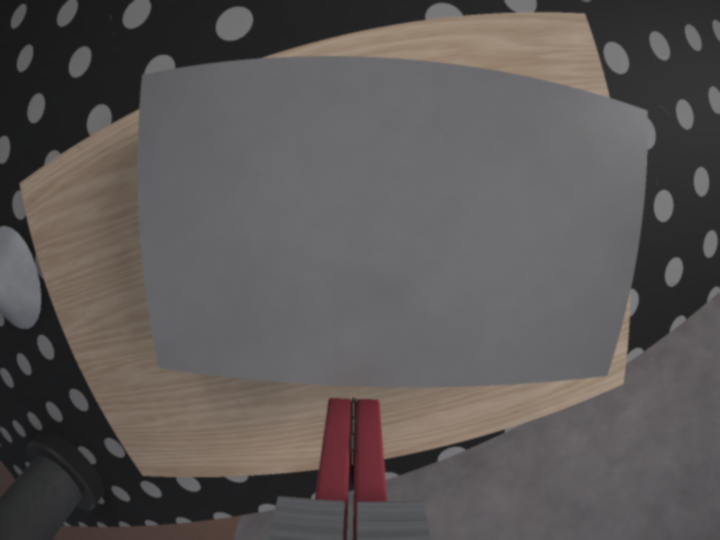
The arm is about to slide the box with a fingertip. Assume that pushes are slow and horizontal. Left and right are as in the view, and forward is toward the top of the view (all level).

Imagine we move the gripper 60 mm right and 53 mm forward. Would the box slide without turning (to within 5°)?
No
